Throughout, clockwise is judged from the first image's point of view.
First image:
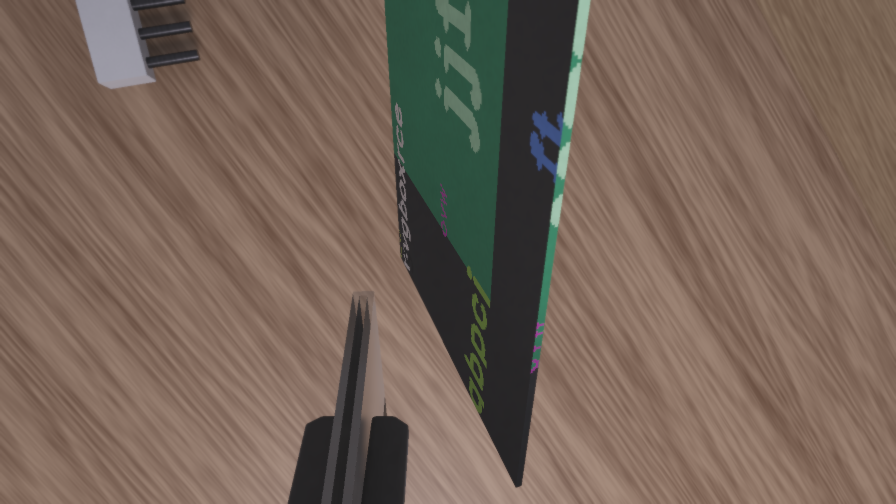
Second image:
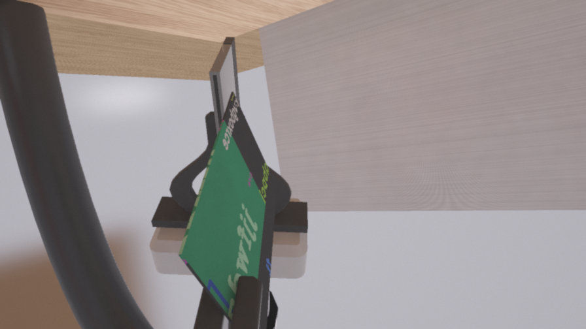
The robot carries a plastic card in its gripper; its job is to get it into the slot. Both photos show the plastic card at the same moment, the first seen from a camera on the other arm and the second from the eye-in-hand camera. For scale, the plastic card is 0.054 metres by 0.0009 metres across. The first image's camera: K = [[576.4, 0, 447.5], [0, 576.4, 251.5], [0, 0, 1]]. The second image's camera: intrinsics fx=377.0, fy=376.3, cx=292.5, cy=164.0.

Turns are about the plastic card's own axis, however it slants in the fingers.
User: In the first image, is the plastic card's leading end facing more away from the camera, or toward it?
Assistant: away
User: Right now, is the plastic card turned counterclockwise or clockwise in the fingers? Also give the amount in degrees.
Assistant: counterclockwise, 19°
